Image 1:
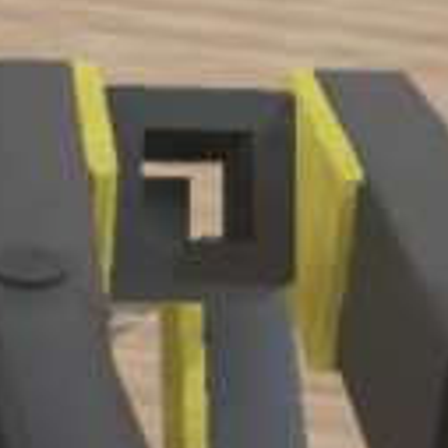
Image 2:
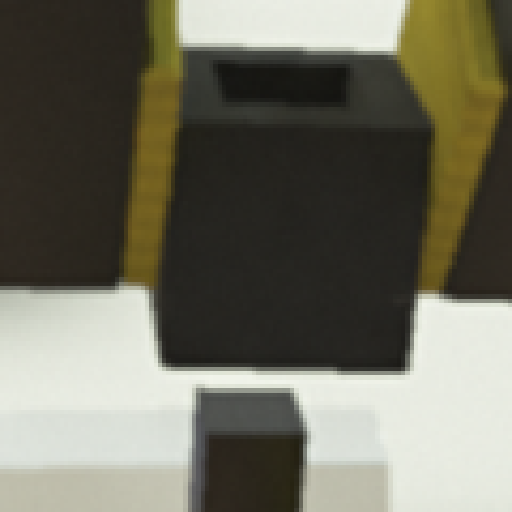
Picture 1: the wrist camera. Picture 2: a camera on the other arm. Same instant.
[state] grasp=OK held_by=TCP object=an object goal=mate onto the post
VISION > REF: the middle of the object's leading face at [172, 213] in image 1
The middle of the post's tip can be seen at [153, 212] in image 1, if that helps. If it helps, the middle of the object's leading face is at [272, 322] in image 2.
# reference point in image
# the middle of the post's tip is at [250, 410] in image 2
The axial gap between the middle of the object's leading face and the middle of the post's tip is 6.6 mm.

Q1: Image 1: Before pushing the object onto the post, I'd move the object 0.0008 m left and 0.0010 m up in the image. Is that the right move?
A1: Yes. It's already straight, so go ahead.

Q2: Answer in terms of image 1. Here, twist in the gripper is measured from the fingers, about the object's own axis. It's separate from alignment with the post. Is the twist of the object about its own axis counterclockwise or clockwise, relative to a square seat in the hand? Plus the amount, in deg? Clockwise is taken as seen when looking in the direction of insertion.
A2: 0°

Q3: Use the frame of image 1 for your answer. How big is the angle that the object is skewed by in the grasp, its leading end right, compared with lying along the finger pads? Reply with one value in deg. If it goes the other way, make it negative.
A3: 0
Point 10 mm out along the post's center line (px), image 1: [167, 196]
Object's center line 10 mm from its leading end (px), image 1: [188, 196]
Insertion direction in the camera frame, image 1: [-0.01, 0.20, 0.98]
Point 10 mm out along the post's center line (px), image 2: [261, 267]
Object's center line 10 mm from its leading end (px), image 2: [283, 173]
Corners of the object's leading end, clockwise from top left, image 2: [143, 272], [374, 278], [412, 378], [158, 372]
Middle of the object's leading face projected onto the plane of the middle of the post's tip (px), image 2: [265, 416]
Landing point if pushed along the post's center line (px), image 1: [162, 223]
